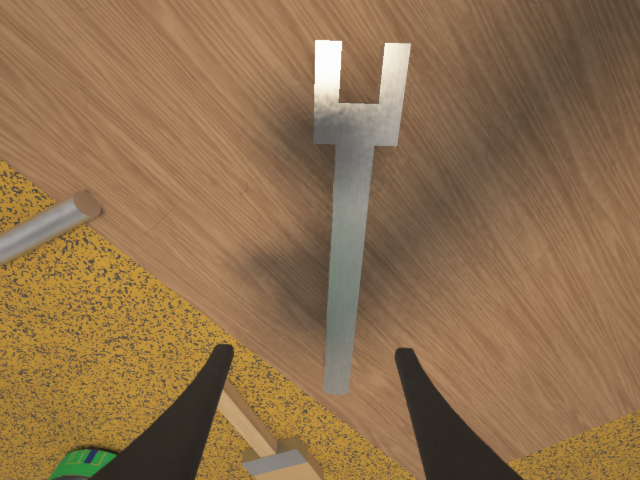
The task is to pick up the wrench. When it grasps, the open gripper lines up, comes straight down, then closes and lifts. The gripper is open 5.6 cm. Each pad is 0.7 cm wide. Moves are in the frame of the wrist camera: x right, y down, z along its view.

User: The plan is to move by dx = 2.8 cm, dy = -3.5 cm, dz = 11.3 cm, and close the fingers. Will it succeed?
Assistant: Yes

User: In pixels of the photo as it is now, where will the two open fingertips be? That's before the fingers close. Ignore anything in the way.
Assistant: (317, 244) and (395, 246)

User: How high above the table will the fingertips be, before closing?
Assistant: 0.8 cm

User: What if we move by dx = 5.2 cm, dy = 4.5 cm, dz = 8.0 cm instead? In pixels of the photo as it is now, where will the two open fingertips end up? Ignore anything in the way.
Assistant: (355, 377) and (448, 379)

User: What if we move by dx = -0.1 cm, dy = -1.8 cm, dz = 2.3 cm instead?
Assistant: (246, 287) and (379, 290)
